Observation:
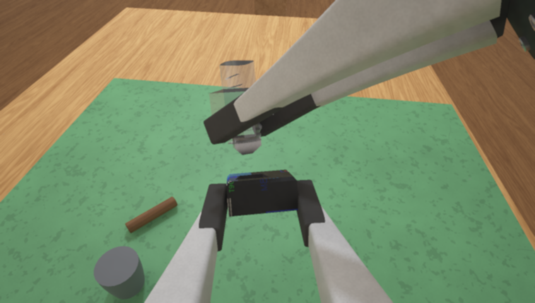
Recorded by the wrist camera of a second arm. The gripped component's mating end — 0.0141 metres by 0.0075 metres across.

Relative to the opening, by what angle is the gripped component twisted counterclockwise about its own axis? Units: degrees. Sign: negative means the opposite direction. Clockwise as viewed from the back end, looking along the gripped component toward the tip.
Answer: +22
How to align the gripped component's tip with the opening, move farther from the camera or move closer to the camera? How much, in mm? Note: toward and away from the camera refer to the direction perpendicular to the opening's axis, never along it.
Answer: Unclear from this view: somewhere between 13.0 mm closer and 2.0 mm closer. A closer look or another angle would help.
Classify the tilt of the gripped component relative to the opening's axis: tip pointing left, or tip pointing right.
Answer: right
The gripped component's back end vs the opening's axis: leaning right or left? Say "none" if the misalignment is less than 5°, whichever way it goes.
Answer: none
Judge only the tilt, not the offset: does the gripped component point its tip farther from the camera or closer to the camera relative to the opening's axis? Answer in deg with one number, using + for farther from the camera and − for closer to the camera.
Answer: 0
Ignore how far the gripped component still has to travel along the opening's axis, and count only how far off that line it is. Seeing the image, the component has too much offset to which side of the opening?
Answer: The left
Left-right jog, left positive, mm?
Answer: -1.9 mm
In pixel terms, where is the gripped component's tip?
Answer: (246, 154)
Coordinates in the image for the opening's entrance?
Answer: (251, 176)
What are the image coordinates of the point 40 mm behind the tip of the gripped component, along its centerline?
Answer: (237, 72)
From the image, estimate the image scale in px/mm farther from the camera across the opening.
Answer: 0.4
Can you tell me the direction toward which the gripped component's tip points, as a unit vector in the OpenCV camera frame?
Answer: [0.10, 0.99, 0.13]
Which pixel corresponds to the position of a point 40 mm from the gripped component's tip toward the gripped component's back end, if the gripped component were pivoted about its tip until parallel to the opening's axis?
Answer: (240, 72)
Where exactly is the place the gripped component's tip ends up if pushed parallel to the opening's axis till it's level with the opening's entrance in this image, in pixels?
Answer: (247, 174)
